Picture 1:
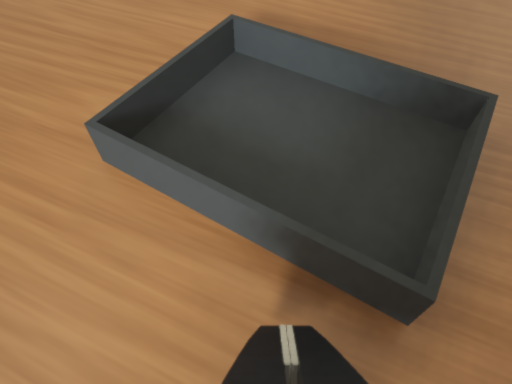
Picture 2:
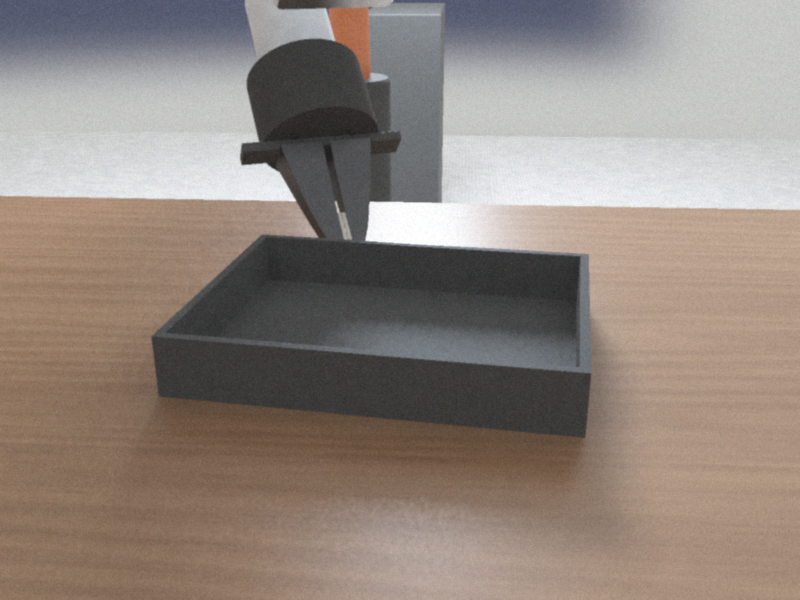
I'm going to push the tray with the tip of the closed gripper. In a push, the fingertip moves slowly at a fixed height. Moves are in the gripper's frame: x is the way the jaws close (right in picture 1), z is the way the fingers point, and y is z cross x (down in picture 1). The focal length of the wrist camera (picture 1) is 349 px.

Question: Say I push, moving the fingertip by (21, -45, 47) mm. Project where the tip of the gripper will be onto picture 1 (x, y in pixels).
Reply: (323, 190)

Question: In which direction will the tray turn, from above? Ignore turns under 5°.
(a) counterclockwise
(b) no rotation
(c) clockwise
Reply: a

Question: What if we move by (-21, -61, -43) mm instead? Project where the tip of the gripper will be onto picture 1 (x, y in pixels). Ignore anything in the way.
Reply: (206, 181)

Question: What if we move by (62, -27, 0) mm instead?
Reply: (468, 263)
